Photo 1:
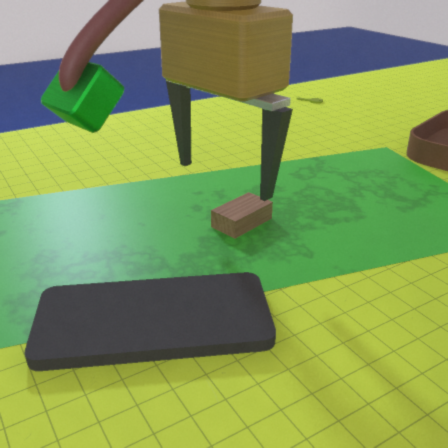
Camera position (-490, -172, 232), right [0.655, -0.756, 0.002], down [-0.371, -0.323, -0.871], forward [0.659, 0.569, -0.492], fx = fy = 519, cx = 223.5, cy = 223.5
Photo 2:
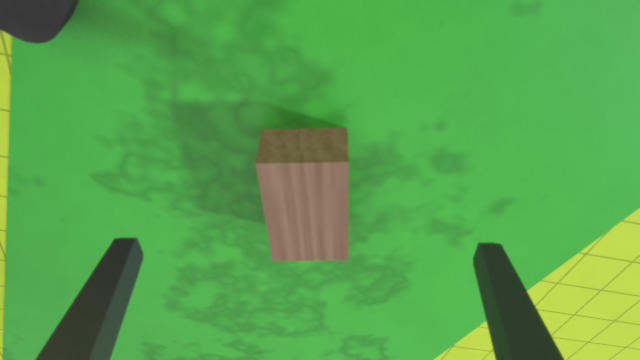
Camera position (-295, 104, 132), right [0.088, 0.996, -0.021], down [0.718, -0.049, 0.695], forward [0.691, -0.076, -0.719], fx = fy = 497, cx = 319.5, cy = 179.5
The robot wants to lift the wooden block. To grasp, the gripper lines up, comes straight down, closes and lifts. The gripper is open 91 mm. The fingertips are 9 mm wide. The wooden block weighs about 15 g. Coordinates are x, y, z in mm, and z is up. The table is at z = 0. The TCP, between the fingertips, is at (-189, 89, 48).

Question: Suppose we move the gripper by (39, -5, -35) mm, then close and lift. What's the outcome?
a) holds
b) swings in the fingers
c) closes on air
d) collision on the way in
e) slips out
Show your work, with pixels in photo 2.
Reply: Open fingertips: (188, 238) and (430, 242)
Their height above the table: 14 mm
Way in: clear.
The fingers overlap it by 3 mm from their tips.
Width at the pads: 29 mm
Once gripped, the pads press on it head-on.
Weight: about 15 g
Center of mass: (307, 198), 17 mm horizontally from the middle of where it's gripped
The pads can hold that.
Answer: a
